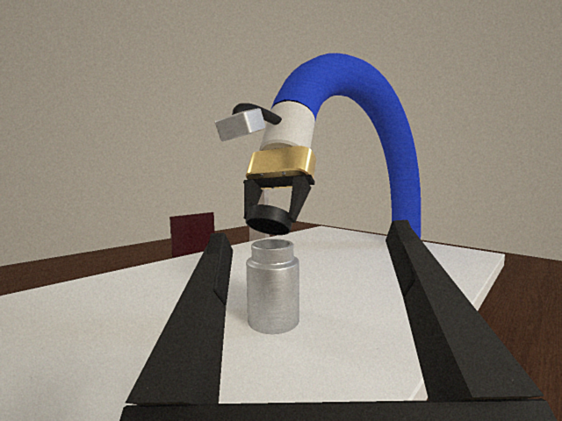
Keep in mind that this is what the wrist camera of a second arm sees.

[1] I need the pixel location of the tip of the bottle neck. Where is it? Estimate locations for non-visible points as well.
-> [272, 243]
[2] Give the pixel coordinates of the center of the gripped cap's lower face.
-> [267, 227]
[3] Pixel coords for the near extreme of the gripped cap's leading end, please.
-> [270, 219]
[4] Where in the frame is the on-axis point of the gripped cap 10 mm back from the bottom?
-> [269, 220]
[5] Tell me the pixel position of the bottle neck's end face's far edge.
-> [272, 238]
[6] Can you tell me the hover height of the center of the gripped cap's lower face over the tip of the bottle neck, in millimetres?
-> 20.8
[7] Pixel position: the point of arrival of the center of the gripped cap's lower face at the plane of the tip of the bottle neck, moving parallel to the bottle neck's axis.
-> [268, 242]
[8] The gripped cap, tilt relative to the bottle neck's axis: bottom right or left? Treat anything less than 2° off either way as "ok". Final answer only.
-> left
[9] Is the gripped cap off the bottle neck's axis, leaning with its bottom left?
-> yes
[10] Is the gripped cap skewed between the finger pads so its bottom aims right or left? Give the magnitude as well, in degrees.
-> 0.0°
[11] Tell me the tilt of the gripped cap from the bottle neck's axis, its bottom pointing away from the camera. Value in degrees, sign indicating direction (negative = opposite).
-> -30.8
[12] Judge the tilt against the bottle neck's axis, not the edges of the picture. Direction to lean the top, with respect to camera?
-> Toward the camera.
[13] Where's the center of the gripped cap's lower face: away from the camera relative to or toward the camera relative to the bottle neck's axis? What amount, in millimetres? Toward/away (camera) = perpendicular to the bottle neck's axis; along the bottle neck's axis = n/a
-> Can't tell exactly from this view: somewhere between 12.0 mm toward and 10.0 mm away. A closer look or another angle would help.
